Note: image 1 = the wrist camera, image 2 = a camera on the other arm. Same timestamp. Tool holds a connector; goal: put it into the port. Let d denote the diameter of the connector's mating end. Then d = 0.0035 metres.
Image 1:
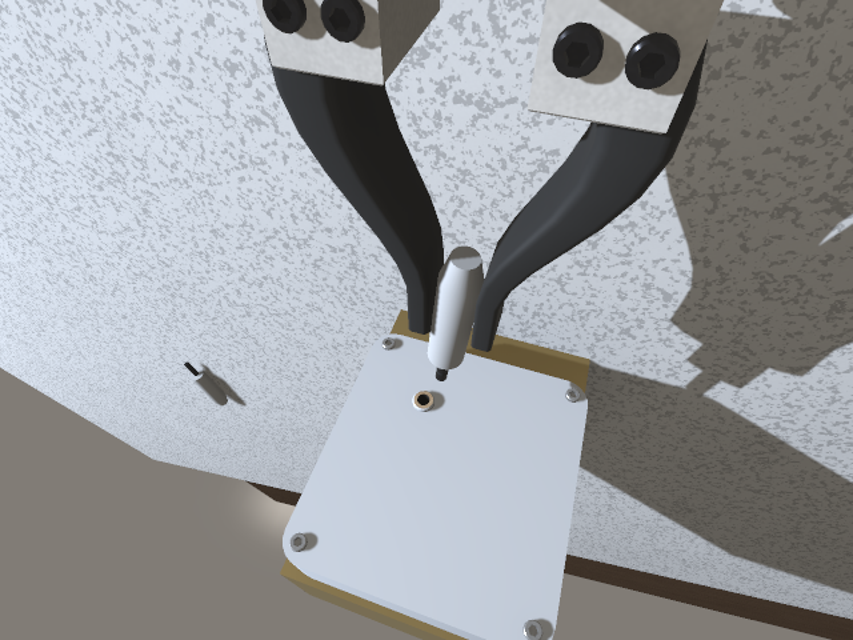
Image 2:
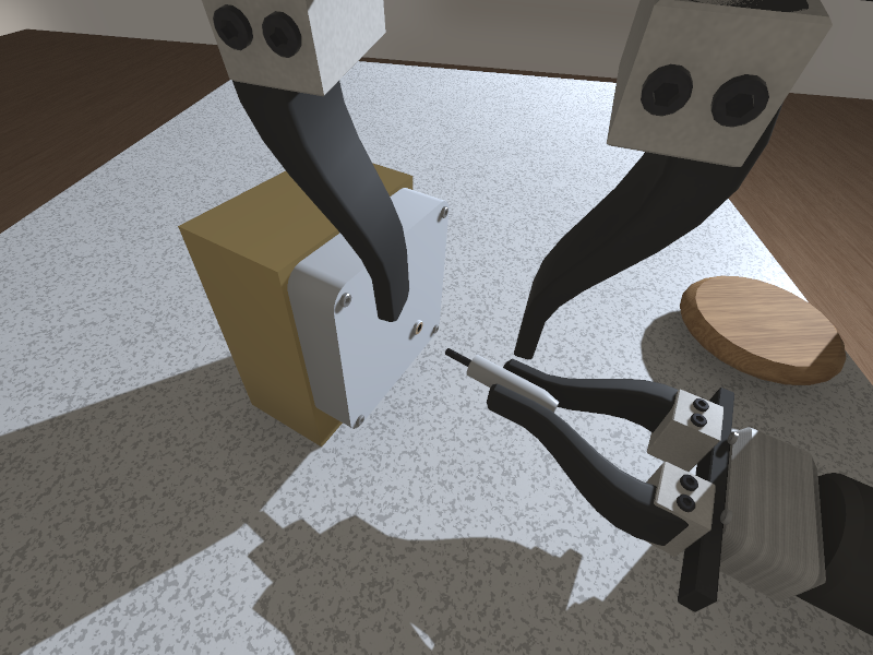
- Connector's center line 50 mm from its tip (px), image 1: [463, 268]
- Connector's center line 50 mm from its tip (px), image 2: [547, 405]
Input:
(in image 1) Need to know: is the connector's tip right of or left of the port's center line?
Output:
Right
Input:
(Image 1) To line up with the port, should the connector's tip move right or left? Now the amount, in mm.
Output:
Left, 5.4 mm
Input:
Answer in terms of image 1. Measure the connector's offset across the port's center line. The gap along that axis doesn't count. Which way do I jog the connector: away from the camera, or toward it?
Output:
away
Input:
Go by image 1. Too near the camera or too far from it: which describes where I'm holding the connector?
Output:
Too near the camera.
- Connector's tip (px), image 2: [446, 350]
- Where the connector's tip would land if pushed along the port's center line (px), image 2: [413, 335]
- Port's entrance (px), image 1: [423, 399]
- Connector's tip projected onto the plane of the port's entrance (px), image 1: [439, 404]
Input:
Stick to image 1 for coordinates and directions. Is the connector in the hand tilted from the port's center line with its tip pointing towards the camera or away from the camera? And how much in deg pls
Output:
Away, 1.8 deg
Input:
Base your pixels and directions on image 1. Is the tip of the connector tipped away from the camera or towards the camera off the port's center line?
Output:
Away
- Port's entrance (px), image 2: [419, 328]
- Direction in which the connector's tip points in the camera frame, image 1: [-0.07, 0.57, 0.82]
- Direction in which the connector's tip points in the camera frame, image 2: [-0.82, -0.42, 0.39]
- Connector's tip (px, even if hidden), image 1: [441, 377]
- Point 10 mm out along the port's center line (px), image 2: [437, 336]
